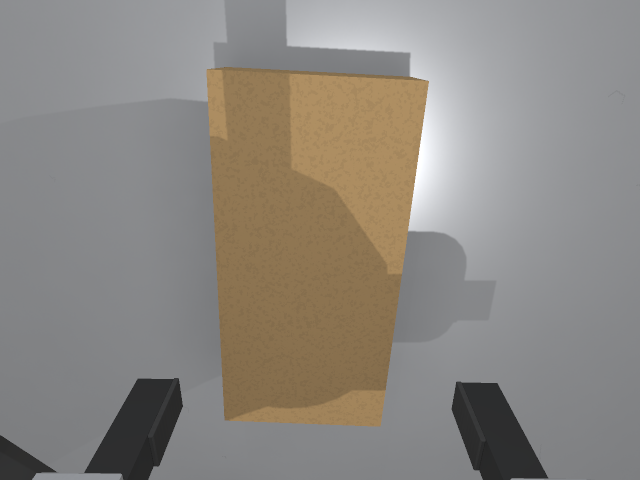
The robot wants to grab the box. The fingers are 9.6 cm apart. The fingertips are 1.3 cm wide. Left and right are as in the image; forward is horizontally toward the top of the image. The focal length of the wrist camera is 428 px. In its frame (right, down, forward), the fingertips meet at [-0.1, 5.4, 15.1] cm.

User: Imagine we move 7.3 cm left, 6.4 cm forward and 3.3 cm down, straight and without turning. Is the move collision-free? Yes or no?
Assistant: No

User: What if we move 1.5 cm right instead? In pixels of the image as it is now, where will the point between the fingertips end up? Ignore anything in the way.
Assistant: [360, 393]

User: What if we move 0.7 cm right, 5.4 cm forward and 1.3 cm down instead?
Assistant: [339, 237]
